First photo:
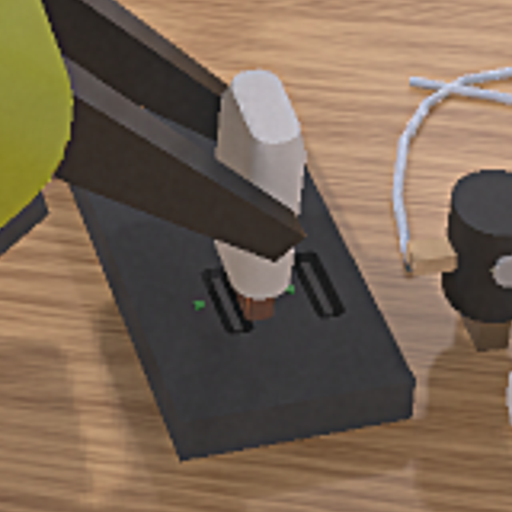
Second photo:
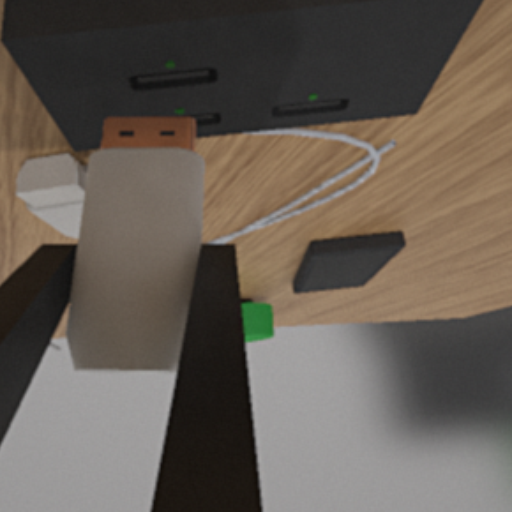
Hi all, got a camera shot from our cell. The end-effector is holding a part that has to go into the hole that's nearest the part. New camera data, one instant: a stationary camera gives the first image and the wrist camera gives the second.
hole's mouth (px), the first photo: (227, 300)
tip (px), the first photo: (246, 283)
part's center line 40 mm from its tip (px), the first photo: (261, 142)
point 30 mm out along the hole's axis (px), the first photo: (232, 185)
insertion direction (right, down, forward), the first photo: [0.04, 0.78, 0.62]
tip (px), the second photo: (150, 123)
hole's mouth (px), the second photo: (173, 79)
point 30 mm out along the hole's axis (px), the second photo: (183, 208)
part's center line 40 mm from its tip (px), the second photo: (134, 315)
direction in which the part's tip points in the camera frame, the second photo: [0.01, -0.91, 0.42]
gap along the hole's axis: 9 mm
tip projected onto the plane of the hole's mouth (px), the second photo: (148, 86)
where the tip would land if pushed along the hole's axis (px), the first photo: (244, 318)

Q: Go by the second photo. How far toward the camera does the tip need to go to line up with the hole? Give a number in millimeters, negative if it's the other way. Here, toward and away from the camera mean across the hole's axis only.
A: +2

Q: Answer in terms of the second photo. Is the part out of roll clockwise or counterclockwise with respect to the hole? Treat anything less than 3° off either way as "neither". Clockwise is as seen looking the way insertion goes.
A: neither

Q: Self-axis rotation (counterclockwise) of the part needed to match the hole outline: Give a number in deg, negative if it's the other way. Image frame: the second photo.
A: 0

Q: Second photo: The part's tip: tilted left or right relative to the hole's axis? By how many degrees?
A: right, 7°

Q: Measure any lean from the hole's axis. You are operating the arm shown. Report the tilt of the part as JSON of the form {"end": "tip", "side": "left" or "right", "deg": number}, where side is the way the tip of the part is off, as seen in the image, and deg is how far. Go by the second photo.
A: {"end": "tip", "side": "right", "deg": 7}

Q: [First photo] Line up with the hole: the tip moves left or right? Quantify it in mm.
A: left, 4 mm
